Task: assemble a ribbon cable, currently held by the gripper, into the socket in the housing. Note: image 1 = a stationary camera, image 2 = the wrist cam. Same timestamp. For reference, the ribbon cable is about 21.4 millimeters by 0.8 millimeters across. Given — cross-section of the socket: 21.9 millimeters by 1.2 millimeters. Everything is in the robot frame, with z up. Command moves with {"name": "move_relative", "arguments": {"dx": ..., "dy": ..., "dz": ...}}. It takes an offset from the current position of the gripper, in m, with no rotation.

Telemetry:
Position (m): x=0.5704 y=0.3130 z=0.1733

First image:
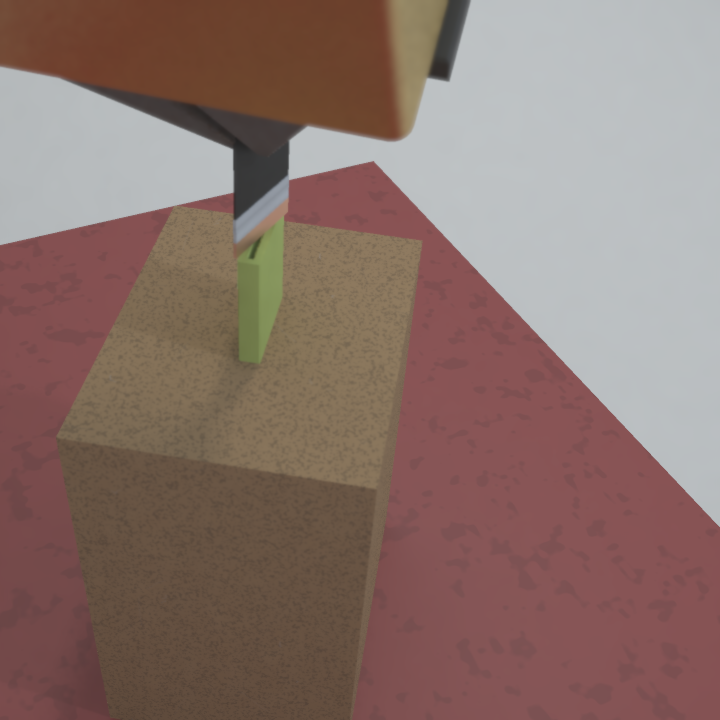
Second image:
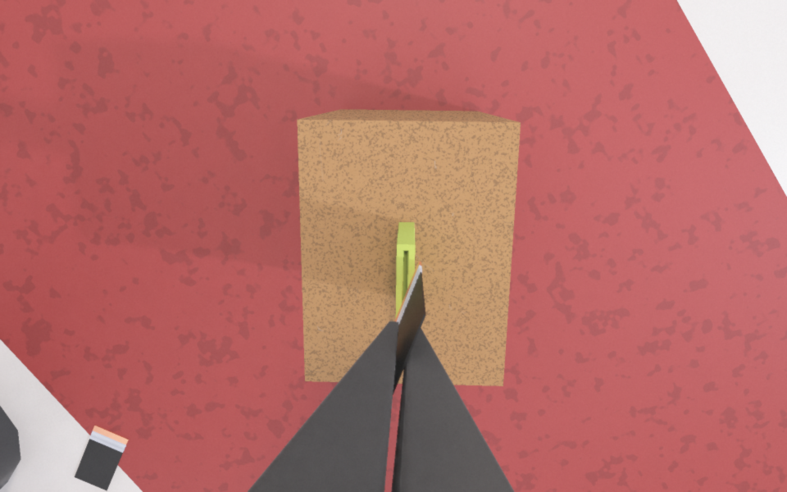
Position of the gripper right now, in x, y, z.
x=0.5704 y=0.3130 z=0.1733
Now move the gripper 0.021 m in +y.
{"name": "move_relative", "arguments": {"dx": 0.0000, "dy": 0.0210, "dz": 0.0000}}
